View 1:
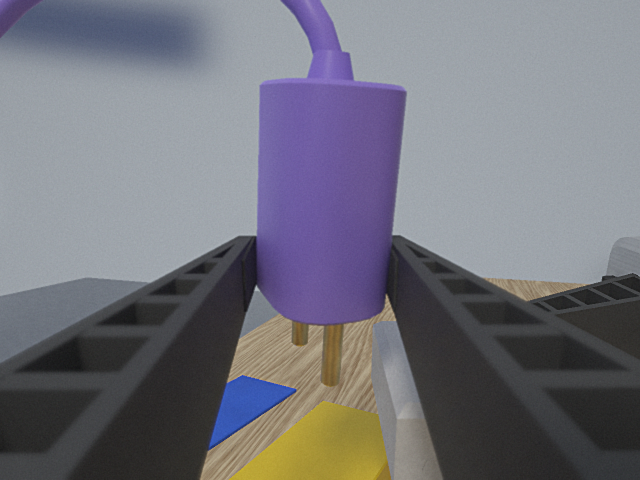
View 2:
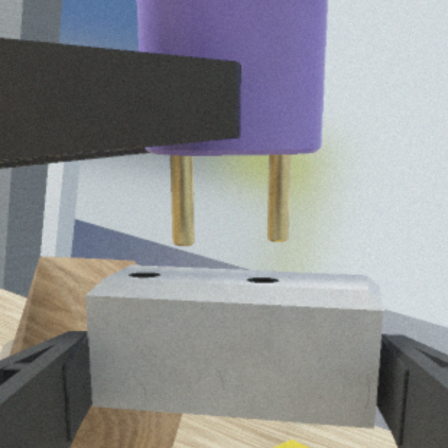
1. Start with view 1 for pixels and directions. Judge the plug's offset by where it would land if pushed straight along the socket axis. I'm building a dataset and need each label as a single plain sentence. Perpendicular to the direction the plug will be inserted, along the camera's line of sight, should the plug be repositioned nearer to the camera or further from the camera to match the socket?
It should be repositioned further from the camera.
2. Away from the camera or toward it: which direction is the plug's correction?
Away from the camera.
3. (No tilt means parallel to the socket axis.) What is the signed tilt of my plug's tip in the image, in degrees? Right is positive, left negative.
-3°
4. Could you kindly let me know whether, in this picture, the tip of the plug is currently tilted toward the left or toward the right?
The tip is tilted toward the left.
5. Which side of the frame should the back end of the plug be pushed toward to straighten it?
Left
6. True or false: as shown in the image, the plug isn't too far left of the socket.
False
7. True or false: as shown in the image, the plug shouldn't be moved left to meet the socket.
True
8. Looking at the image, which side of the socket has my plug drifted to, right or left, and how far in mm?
Left, 28.3 mm
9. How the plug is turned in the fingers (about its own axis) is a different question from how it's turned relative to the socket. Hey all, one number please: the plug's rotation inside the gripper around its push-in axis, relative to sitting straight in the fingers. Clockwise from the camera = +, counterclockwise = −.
-23°
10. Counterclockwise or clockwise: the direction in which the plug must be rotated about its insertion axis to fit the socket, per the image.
clockwise
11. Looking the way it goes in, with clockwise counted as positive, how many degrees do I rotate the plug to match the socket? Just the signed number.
+23
